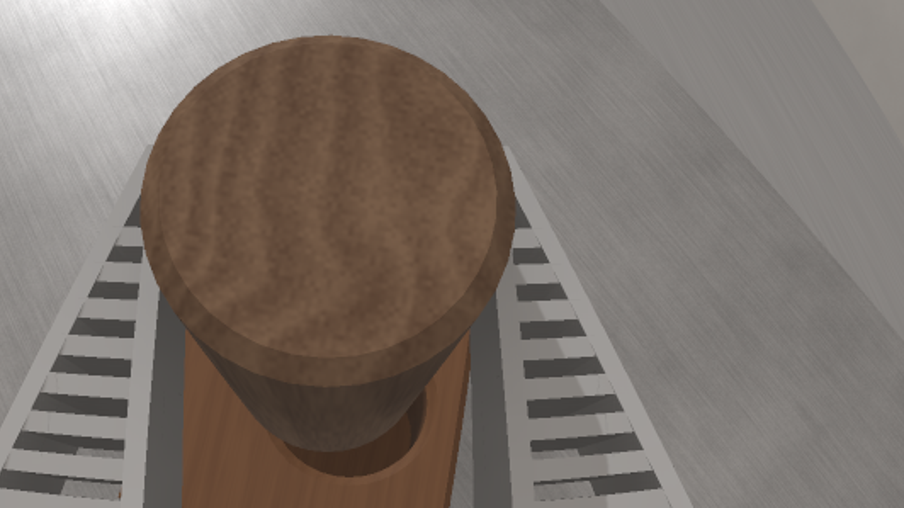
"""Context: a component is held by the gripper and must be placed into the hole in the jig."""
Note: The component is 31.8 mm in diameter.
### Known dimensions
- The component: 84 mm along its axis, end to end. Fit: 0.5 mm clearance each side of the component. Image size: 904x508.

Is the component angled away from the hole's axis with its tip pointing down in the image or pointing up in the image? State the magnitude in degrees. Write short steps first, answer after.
Tip at (327, 362)
50 mm back along its center line: (327, 292)
If it were straight, that would be at (329, 251)
The difference has a component of 39.8 px down in the image
At about 7.73 px/mm, that's 39.8 / 7.73 = 5.1 mm
Its rear end leans asin(5.1 / 50) = 6° that way, so its tip points up in the image
=> up, 6°

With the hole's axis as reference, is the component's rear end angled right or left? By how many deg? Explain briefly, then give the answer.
Tip at (327, 362)
50 mm back along its center line: (327, 292)
If it were straight, that would be at (329, 251)
The difference has a component of 1.1 px left
At about 8.41 px/mm, that's 1.1 / 8.41 = 0.1 mm
Its rear end leans asin(0.1 / 50) = 0° that way
=> 0°

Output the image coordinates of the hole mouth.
(349, 399)

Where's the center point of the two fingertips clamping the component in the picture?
(327, 170)

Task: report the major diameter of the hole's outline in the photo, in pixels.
157 px

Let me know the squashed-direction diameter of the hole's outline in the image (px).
148 px

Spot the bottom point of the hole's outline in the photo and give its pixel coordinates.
(349, 475)

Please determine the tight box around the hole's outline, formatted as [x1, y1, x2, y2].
[271, 326, 428, 475]

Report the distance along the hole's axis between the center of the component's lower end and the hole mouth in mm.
Hard to tell from nearly end-on: probably 17 to 36 mm. A look from the side would settle it.

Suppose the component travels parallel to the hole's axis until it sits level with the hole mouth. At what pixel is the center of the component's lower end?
(327, 403)

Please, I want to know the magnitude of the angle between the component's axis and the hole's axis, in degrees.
6°
